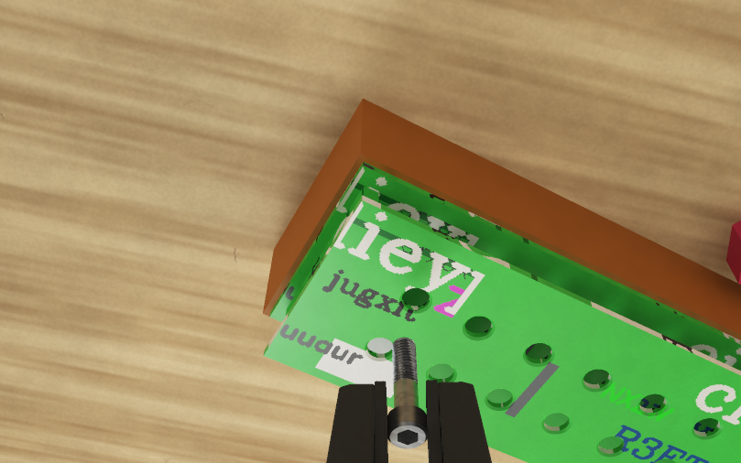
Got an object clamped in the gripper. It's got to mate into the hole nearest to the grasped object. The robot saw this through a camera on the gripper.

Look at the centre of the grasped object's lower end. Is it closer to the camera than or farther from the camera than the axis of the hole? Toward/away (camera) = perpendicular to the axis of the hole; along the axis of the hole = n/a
farther

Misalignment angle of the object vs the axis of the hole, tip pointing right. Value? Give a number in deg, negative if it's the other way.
0

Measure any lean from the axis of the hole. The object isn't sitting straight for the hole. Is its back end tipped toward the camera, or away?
Away

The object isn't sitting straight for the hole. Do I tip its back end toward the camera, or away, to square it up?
Toward
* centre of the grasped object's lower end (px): [403, 345]
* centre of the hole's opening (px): [415, 300]
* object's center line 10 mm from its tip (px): [405, 389]
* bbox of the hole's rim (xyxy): [401, 289, 429, 311]
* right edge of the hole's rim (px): [429, 300]
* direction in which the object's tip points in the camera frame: [0.02, -0.60, 0.80]
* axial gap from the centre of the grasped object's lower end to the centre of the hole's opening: 10.0 mm
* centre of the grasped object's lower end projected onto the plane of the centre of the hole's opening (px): [402, 307]
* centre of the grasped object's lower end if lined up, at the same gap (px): [417, 337]
